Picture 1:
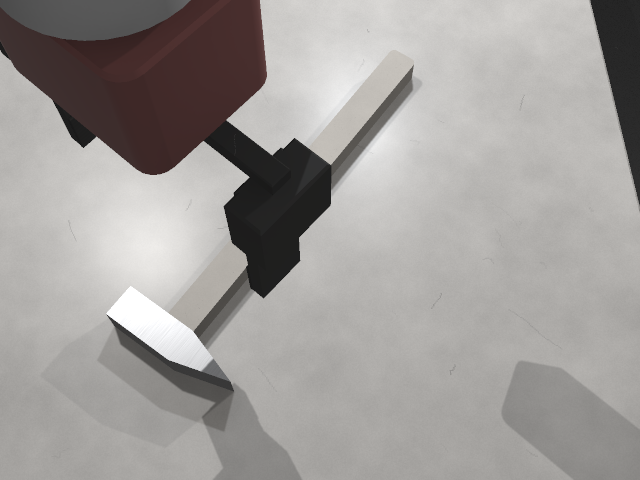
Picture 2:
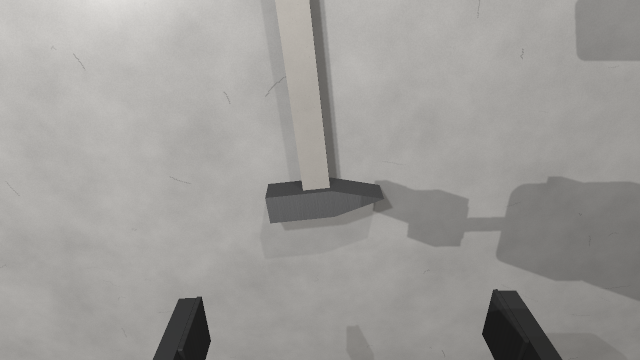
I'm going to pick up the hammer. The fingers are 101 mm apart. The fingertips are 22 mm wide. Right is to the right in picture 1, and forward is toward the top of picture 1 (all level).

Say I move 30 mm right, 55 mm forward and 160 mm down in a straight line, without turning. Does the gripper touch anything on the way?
Yes
